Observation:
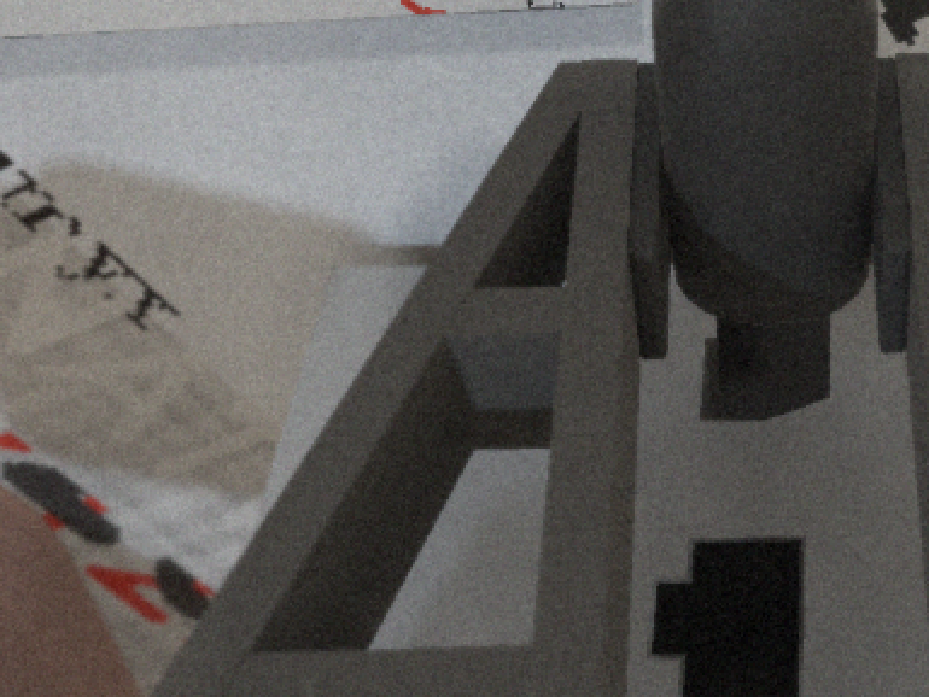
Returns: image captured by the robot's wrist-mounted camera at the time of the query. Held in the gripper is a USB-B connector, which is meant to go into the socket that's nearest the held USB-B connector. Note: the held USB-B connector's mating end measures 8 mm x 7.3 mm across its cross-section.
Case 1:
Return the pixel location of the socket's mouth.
(754, 378)
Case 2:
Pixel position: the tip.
(775, 368)
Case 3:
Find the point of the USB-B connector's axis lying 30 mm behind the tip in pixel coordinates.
(765, 41)
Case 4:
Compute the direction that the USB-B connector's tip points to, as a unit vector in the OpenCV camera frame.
[-0.01, 0.69, 0.73]
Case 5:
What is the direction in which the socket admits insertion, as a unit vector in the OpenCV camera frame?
[0.01, 0.74, 0.67]
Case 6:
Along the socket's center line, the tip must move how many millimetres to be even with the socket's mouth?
6 mm
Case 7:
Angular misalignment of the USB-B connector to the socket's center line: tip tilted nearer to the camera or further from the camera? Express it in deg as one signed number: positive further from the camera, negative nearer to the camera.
5
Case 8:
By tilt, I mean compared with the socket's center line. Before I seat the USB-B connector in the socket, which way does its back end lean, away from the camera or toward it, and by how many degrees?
Toward the camera, by 5 degrees.
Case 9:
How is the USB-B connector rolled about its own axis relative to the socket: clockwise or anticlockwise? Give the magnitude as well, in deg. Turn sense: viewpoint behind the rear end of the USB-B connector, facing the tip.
anticlockwise, 2°
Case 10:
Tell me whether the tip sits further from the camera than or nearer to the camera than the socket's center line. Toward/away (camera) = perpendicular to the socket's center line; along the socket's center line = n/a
nearer
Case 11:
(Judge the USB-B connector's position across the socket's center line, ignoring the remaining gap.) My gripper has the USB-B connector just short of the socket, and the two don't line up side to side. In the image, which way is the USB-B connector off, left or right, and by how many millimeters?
Right, 2 mm
